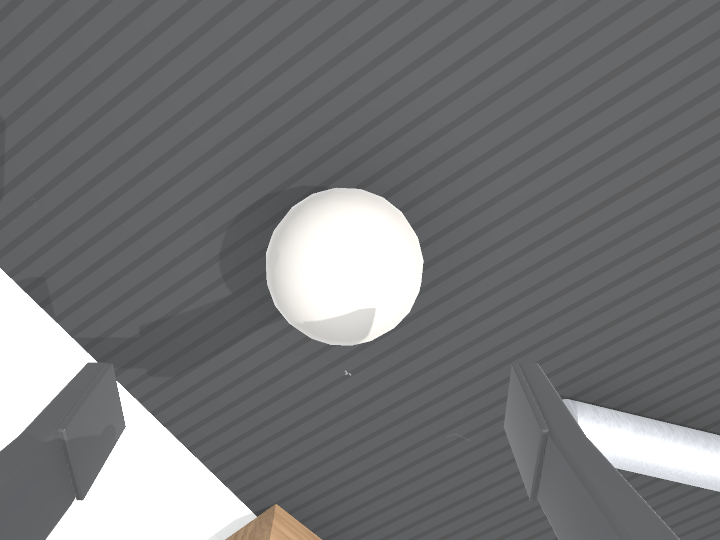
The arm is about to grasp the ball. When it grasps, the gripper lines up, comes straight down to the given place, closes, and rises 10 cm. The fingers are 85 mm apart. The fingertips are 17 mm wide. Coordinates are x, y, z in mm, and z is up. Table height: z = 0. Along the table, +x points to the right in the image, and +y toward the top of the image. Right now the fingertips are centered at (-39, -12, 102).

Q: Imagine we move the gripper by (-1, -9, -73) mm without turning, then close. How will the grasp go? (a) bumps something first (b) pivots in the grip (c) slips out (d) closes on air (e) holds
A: e

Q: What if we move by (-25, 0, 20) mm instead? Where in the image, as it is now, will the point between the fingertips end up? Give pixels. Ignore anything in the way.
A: (169, 462)

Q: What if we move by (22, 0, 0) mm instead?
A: (415, 395)

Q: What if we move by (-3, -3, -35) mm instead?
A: (312, 329)

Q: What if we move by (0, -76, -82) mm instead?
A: (334, 426)
